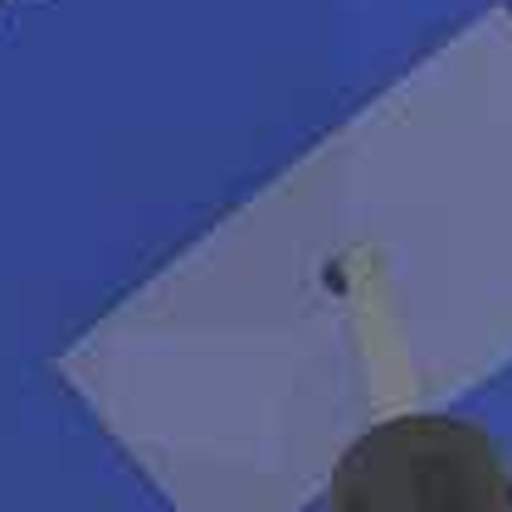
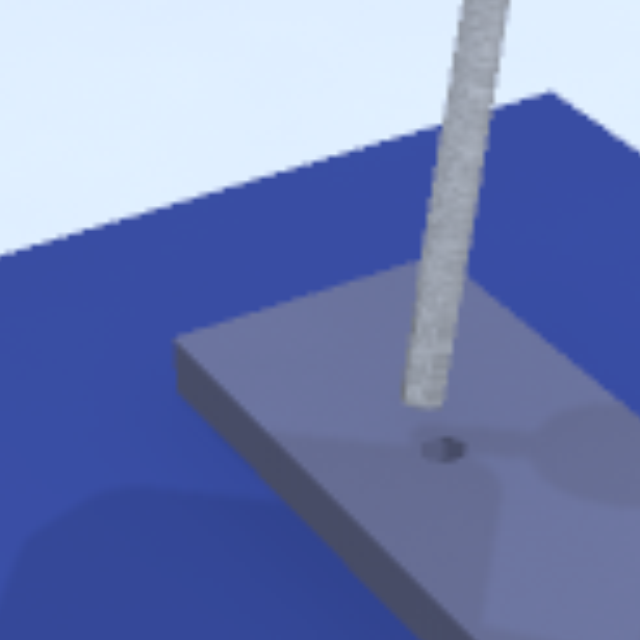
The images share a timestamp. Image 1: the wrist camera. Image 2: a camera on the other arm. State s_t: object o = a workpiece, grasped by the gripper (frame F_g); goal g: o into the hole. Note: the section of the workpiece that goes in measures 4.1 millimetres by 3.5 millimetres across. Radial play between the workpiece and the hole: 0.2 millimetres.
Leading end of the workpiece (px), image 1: (363, 262)
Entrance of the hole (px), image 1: (341, 275)
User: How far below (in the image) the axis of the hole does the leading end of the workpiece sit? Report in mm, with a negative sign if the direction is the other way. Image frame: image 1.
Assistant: -2
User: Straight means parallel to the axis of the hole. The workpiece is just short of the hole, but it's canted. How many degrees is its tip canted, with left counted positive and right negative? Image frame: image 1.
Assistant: +19.5°
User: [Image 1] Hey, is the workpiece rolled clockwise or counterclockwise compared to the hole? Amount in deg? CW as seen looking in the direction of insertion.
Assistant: Unclear from this view: somewhere between 1.0 degrees clockwise and 28.0 degrees counterclockwise. A closer look or another angle would help.
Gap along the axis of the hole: 3 mm
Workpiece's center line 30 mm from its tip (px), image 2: (474, 71)
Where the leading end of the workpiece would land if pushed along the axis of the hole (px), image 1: (369, 254)
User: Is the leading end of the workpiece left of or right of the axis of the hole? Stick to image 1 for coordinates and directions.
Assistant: Right
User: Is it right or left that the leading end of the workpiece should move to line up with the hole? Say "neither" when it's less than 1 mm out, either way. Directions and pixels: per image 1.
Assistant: Left
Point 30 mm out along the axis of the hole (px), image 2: (430, 146)
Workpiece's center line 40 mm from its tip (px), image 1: (417, 479)
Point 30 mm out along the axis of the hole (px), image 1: (251, 381)
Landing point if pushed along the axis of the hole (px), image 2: (421, 429)
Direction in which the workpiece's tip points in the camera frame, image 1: [-0.21, -0.48, 0.85]
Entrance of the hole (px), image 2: (443, 449)
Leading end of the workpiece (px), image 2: (420, 404)
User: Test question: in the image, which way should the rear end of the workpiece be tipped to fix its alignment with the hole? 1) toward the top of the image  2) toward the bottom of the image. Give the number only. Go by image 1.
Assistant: 1
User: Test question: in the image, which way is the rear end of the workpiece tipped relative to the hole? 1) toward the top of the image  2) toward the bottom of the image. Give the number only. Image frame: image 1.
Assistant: 2
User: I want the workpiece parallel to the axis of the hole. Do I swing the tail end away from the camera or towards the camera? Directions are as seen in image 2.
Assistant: Towards
